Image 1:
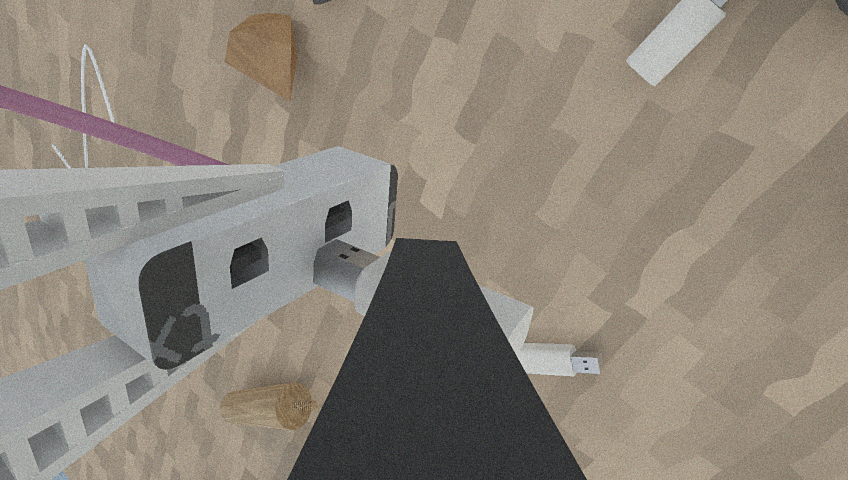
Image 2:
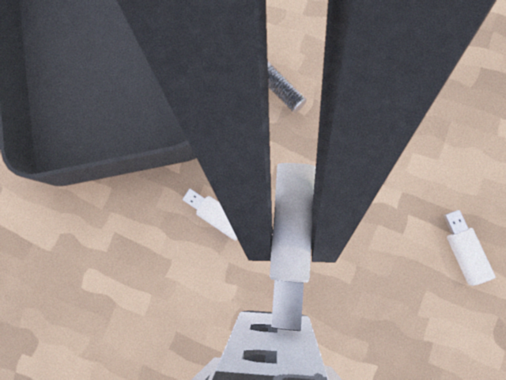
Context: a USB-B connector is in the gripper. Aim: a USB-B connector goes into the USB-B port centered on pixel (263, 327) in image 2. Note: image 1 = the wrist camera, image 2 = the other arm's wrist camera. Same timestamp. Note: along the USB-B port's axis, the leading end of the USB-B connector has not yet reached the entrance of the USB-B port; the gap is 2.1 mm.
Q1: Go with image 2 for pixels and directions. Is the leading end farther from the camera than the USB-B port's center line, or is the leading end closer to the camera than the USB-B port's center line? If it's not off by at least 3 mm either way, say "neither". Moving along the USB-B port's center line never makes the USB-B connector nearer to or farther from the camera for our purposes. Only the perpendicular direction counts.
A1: closer
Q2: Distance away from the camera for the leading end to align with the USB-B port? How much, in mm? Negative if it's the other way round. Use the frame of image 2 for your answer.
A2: 6.0
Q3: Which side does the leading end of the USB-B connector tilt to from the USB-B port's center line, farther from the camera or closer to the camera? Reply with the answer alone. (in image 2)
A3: closer
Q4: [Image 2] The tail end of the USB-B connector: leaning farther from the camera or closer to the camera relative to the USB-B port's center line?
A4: farther
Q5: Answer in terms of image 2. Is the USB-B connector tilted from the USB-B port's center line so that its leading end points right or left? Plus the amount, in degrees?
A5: 1° left
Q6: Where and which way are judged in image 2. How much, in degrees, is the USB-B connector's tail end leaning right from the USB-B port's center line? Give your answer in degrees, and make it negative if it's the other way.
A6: 1
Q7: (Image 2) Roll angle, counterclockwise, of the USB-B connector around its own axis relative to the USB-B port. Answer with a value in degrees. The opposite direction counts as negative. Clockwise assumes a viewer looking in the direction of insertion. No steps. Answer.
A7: -1
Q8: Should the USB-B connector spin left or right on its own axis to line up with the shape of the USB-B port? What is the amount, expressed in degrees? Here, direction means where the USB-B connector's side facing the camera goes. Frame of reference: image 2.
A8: 1° right
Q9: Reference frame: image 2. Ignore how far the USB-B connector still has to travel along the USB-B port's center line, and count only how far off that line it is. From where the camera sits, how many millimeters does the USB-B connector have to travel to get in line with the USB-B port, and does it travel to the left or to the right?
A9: 5.9 mm, to the left
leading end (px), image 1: (325, 259)
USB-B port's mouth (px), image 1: (338, 220)
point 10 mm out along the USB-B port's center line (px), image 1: (376, 236)
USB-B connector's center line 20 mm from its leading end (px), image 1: (409, 295)
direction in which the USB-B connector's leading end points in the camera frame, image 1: [-0.86, -0.33, 0.40]
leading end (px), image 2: (286, 327)
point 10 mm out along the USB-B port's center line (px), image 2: (265, 290)
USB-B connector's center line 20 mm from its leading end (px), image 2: (290, 248)
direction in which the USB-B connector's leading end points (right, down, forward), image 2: [-0.08, 0.99, -0.14]
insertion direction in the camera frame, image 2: [-0.05, 1.00, -0.07]
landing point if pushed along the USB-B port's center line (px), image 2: (285, 335)
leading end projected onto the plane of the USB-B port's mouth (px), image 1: (318, 255)
